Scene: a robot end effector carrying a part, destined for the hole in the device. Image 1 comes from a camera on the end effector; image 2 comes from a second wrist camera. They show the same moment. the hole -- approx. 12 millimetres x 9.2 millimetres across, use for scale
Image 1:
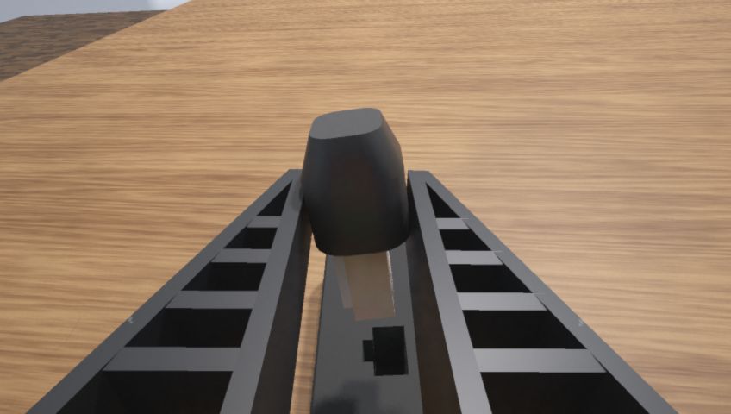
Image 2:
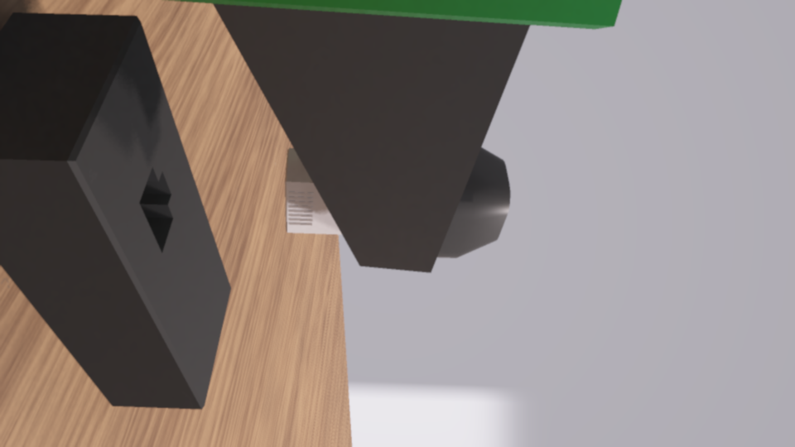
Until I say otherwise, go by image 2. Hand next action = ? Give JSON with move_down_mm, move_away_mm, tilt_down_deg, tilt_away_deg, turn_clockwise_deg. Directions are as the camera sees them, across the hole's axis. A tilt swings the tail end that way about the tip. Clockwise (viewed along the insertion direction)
{"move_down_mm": 3.6, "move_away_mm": 0.8, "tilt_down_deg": -1, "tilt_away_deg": -8, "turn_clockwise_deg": 0}
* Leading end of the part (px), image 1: [375, 296]
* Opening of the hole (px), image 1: [389, 349]
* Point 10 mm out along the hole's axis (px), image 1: [388, 318]
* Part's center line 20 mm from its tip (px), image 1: [358, 198]
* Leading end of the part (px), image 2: [286, 191]
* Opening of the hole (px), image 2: [157, 211]
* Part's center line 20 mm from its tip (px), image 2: [419, 197]
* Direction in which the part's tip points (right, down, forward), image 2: [-0.99, -0.04, -0.11]
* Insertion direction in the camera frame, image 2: [-1.00, -0.03, 0.02]
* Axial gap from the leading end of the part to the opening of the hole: 19.6 mm
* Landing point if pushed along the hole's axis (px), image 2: [155, 187]
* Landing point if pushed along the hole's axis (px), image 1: [379, 362]
